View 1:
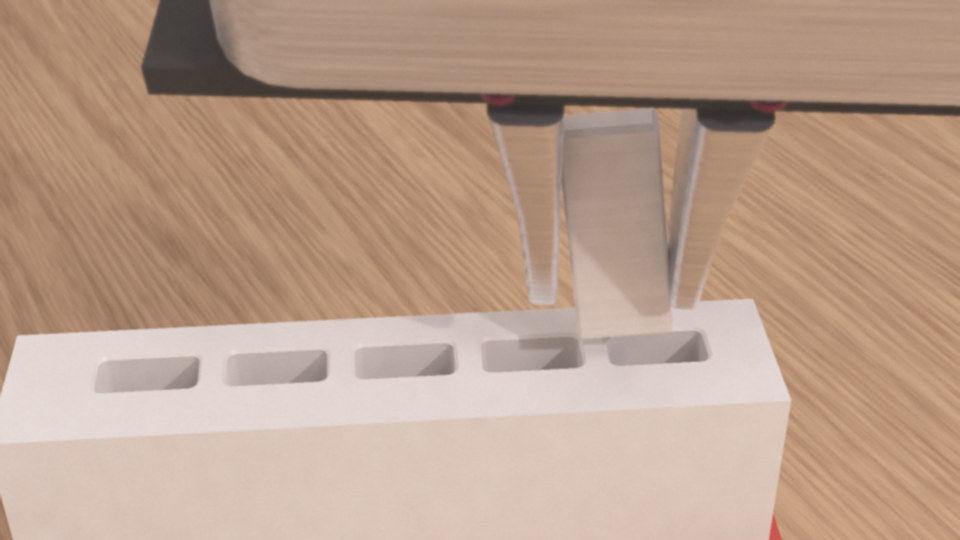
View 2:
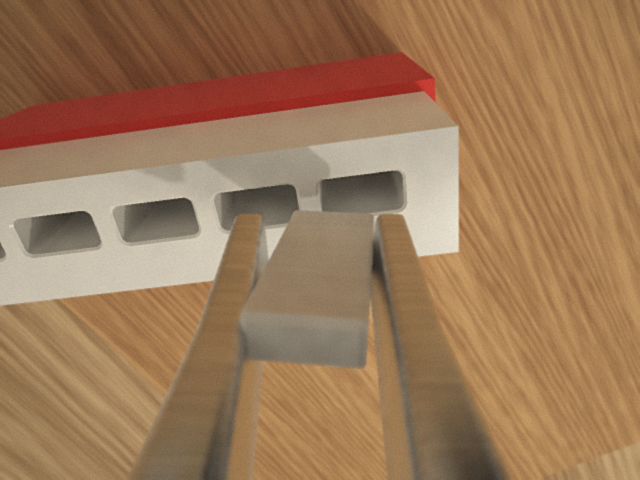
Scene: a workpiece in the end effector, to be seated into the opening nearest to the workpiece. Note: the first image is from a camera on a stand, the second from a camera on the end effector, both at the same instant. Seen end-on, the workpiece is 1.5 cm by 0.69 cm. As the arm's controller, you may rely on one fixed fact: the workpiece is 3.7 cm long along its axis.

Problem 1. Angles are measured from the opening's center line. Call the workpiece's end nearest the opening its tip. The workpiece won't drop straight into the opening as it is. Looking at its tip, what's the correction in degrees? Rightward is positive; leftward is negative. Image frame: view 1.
-8°
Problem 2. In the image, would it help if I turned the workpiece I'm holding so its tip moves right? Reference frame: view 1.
No
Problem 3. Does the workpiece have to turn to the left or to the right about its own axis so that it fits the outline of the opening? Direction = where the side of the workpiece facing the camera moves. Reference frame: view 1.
Right
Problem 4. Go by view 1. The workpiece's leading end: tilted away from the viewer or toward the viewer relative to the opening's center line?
Toward
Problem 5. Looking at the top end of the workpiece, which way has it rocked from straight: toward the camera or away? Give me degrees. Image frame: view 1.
Away from the camera, 4°
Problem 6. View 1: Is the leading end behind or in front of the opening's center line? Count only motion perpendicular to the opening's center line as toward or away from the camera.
In front
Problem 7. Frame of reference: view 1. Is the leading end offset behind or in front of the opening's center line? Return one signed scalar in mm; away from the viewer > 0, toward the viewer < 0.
-4
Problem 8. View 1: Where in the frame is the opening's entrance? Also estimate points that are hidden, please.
[656, 345]
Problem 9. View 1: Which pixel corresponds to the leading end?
[625, 327]
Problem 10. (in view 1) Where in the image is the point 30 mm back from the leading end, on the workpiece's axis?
[610, 161]
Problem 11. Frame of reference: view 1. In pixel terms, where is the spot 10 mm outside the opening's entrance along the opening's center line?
[660, 297]
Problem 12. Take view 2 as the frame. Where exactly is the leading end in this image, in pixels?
[333, 227]
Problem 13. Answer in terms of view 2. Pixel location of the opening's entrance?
[361, 195]
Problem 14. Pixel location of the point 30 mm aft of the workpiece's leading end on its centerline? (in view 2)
[310, 313]
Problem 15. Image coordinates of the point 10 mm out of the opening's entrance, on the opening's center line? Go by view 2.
[366, 217]
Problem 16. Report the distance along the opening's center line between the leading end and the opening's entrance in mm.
7 mm
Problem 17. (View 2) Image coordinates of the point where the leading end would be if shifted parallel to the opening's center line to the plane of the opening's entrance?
[332, 213]
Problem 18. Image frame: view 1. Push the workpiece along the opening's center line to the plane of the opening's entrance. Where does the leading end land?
[623, 358]
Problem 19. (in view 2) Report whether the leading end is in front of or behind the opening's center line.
Behind
